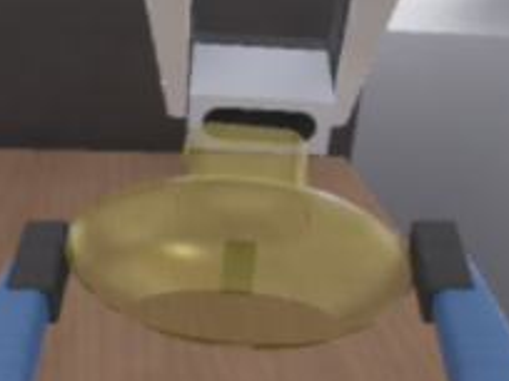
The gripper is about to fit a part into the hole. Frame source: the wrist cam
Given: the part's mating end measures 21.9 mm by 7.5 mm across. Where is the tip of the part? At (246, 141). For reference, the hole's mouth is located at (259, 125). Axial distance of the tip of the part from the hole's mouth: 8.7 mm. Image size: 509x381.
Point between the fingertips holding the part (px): (240, 238)
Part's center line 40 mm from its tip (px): (237, 310)
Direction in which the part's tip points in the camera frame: [0.04, -0.56, 0.83]
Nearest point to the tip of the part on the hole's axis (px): (260, 153)
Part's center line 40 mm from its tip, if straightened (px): (247, 313)
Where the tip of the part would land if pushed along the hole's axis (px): (246, 113)
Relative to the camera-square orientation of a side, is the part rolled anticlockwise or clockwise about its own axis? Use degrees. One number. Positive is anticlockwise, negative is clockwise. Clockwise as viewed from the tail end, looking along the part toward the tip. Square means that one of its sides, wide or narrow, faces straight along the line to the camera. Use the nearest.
-3
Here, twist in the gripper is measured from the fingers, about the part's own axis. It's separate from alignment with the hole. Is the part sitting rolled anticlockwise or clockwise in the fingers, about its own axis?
Clockwise
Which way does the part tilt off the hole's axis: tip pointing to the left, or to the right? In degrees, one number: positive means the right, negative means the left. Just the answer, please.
+2
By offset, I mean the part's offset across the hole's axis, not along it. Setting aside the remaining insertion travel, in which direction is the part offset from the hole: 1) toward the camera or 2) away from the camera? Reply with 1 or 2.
1
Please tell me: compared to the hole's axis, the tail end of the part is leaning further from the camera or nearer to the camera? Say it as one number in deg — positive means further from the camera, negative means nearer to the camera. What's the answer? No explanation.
-1
